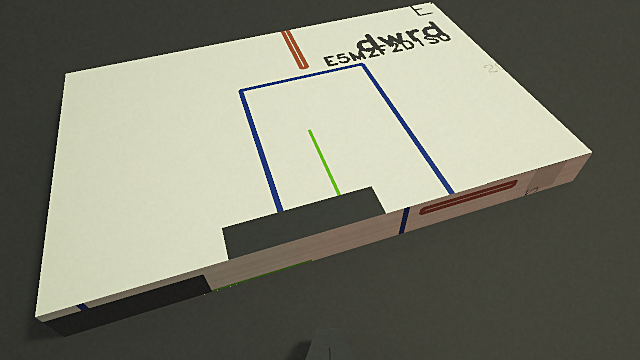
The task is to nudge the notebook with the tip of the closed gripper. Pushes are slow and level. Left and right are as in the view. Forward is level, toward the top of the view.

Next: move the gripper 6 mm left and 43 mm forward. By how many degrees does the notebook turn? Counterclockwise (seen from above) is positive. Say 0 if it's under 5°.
0

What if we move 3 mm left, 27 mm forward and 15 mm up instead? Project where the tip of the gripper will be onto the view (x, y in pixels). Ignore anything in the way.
[315, 204]
